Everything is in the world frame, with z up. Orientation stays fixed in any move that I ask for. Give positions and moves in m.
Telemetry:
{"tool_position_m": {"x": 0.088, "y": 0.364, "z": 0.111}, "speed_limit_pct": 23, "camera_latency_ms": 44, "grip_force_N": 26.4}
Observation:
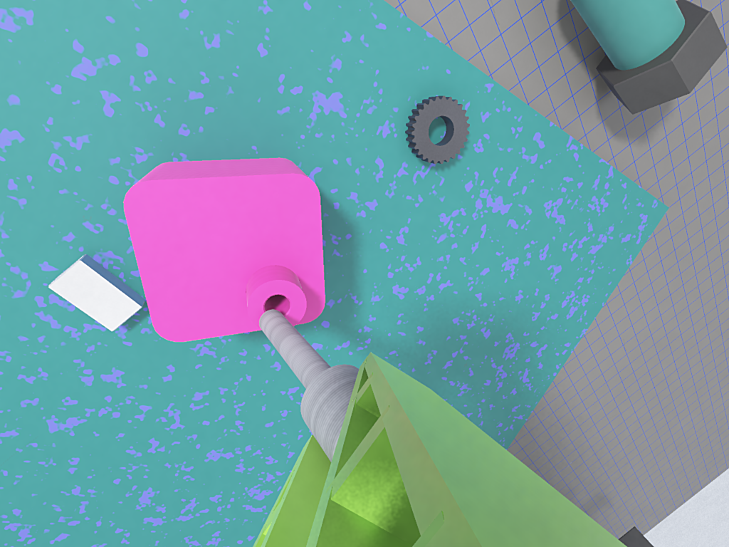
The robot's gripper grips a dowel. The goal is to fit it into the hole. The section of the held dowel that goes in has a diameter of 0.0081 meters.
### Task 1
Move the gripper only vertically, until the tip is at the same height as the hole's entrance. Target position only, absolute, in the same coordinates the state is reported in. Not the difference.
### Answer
{"x": 0.088, "y": 0.364, "z": 0.110}
